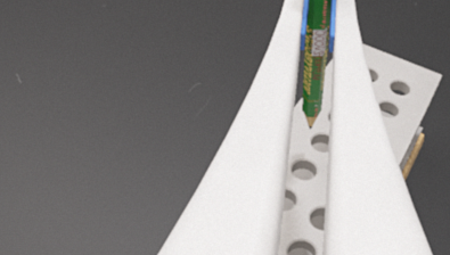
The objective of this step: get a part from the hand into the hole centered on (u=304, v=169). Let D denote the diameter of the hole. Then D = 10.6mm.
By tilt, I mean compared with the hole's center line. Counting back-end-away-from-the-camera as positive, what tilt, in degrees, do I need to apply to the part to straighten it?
6 degrees
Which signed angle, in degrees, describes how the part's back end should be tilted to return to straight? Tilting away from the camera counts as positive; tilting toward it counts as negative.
+6°
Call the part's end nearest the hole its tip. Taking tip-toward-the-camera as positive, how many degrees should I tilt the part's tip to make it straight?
6 degrees
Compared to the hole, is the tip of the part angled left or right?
Right.
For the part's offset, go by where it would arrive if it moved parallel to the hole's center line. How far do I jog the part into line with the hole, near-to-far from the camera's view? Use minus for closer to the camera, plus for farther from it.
-11.5 mm
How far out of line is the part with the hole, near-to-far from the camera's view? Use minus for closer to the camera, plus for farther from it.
+11.5 mm
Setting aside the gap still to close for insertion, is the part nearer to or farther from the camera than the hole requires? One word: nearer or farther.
farther
